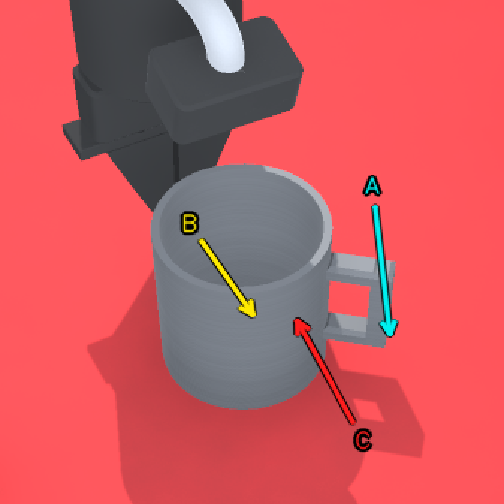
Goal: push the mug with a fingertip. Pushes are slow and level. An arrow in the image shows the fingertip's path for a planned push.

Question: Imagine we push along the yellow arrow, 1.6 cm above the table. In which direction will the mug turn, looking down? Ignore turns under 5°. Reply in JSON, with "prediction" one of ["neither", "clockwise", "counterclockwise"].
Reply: {"prediction": "neither"}
